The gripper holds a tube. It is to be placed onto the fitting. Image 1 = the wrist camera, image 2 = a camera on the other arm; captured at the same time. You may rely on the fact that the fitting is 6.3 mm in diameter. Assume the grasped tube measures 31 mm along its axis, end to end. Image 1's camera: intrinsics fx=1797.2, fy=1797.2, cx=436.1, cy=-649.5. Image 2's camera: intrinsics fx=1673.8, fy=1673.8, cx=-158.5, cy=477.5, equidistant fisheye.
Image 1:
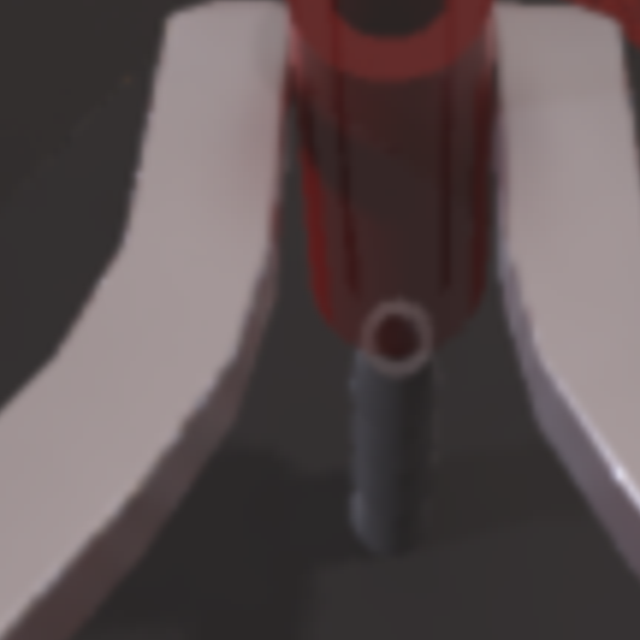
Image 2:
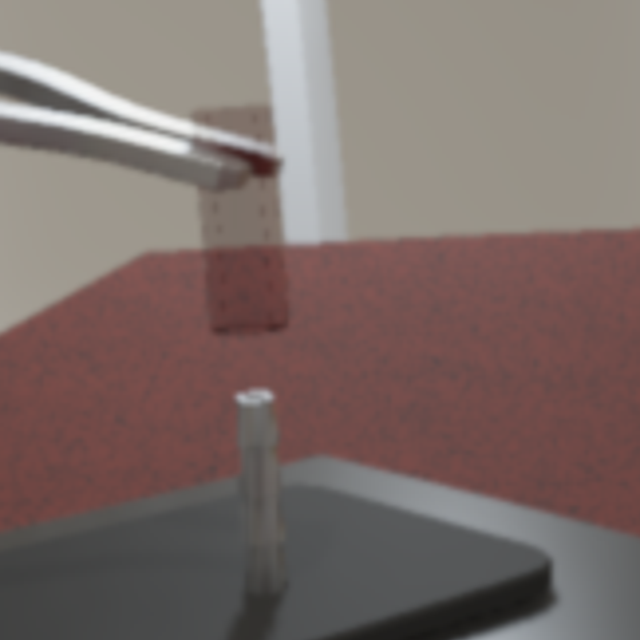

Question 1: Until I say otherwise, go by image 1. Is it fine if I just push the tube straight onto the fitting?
Yes. It's lined up and straight, so slide it straight on.
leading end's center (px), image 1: (398, 267)
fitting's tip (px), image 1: (397, 337)
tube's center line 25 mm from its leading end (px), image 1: (392, 47)
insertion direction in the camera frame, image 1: [-0.02, 0.80, 0.60]
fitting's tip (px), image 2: (254, 397)
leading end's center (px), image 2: (249, 328)
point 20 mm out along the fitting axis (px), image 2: (243, 256)
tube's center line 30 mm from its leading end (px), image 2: (231, 115)
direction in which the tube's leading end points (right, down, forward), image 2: [0.11, 0.97, 0.20]
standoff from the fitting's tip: 10 mm
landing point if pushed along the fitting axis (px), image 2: (254, 397)
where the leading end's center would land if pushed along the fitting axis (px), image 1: (397, 338)
